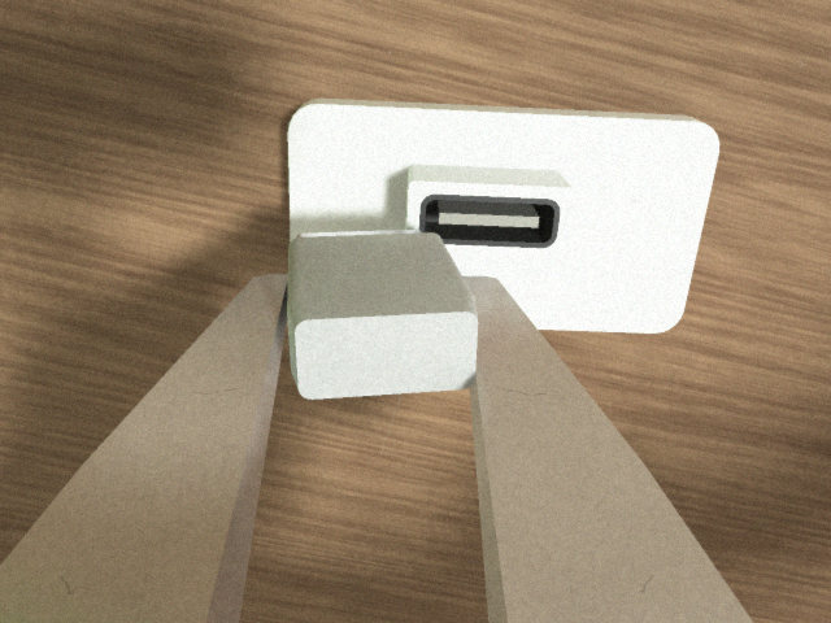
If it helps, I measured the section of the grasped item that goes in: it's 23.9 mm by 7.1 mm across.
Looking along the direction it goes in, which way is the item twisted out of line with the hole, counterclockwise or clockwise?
It's twisted 2° counterclockwise out of line.
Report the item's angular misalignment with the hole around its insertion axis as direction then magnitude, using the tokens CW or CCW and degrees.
CCW 2
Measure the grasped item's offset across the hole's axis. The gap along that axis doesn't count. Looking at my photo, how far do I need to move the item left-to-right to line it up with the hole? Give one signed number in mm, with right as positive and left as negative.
+24.4 mm
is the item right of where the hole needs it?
no
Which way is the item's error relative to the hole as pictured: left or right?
Left
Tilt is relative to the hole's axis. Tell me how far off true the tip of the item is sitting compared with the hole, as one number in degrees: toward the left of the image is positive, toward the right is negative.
8°
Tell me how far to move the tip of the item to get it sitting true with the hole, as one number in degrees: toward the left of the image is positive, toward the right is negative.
-8°
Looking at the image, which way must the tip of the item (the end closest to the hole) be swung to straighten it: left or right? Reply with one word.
right
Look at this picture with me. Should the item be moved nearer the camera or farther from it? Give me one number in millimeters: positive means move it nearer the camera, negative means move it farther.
+1.2 mm
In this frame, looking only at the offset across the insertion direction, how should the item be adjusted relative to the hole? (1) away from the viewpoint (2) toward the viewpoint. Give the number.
2
